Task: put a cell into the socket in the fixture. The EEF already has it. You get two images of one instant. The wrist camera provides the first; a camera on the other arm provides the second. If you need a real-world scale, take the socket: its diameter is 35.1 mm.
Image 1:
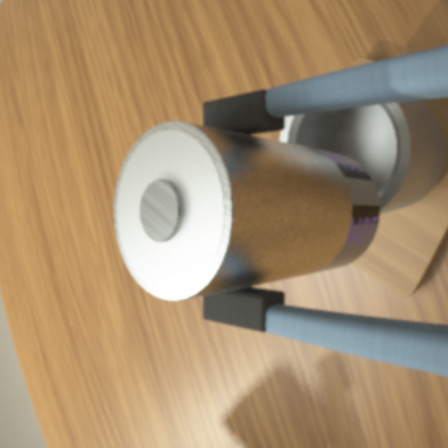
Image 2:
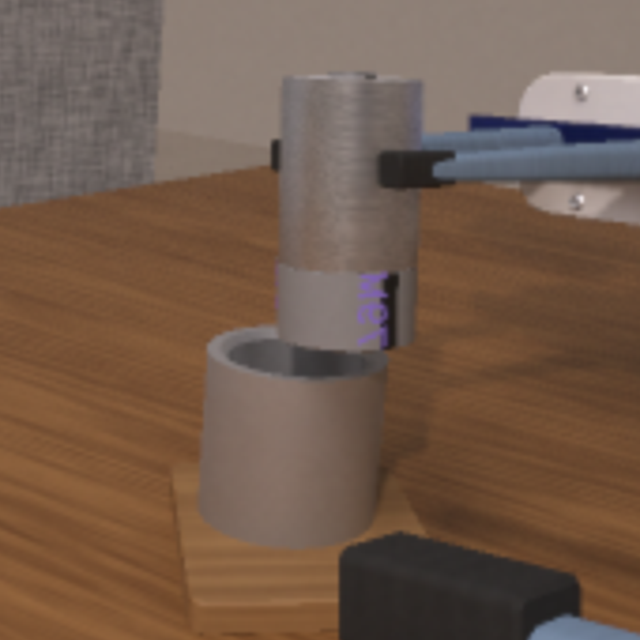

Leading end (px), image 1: (327, 210)
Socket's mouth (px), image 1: (340, 147)
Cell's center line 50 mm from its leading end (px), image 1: (205, 210)
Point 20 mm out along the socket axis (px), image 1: (305, 145)
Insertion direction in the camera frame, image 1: [0.70, -0.09, 0.71]
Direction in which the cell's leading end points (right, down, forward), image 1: [0.70, 0.00, 0.71]
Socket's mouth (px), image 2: (298, 351)
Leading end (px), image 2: (345, 336)
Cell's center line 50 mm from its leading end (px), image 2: (351, 125)
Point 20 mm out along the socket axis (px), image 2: (304, 273)
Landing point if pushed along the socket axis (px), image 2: (342, 374)
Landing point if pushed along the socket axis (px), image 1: (342, 208)

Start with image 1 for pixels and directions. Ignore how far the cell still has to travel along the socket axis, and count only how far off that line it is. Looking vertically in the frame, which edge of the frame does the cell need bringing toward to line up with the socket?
The top edge

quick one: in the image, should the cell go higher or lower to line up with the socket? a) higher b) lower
a

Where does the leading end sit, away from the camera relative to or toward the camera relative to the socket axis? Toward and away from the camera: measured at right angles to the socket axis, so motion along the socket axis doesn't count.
Away

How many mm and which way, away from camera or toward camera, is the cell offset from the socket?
0.9 mm away from the camera.
